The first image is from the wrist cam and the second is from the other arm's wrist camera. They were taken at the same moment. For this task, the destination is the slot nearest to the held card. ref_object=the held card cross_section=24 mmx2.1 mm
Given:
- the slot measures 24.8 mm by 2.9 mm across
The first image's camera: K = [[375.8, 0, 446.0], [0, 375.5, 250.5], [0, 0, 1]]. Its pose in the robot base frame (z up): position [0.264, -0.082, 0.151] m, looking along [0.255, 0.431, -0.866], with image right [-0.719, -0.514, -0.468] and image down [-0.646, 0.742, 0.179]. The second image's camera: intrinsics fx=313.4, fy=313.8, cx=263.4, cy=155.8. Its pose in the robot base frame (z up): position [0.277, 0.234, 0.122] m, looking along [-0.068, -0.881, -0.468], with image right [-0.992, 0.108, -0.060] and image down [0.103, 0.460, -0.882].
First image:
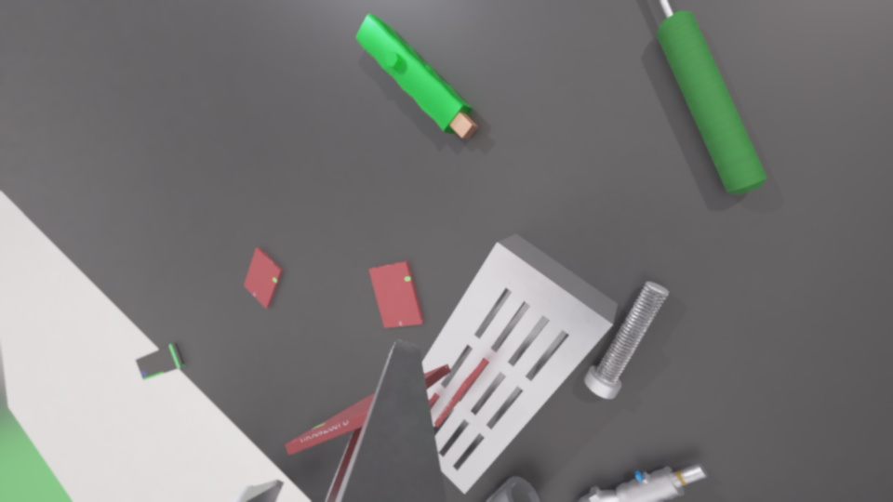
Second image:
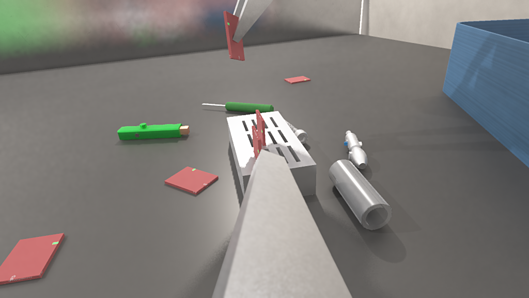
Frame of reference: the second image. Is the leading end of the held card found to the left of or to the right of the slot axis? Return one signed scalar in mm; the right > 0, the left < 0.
-1.0
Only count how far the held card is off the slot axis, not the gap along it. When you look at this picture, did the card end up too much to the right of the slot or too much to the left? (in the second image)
left
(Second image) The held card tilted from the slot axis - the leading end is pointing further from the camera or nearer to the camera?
Nearer
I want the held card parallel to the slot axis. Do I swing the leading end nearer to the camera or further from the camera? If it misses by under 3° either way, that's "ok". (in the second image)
Further
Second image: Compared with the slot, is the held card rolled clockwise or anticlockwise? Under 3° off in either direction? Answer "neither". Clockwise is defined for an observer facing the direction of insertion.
Clockwise
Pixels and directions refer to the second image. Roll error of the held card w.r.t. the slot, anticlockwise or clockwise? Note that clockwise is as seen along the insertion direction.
Clockwise
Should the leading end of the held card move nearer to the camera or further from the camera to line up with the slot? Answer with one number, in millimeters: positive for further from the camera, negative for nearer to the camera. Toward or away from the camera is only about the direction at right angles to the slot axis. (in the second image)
1.7
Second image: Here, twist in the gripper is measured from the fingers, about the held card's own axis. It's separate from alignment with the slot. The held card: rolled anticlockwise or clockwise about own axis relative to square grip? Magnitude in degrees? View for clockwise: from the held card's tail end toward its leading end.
29° clockwise
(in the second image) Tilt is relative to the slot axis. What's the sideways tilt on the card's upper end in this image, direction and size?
Left, 2°
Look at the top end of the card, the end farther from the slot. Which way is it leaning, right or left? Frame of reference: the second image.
Left
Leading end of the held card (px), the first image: [409, 383]
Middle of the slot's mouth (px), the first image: [492, 314]
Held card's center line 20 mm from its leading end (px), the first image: [371, 408]
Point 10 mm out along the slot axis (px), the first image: [482, 323]
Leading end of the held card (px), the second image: [237, 59]
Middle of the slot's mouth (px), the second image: [245, 125]
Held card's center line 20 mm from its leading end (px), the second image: [234, 31]
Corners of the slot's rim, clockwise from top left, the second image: [241, 120], [244, 120], [249, 131], [245, 131]
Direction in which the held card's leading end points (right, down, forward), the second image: [0.12, 0.98, 0.18]
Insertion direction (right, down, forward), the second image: [0.06, 0.88, 0.47]
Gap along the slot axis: 54.3 mm
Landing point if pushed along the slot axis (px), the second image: [244, 126]
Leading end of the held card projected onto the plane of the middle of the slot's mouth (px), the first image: [487, 315]
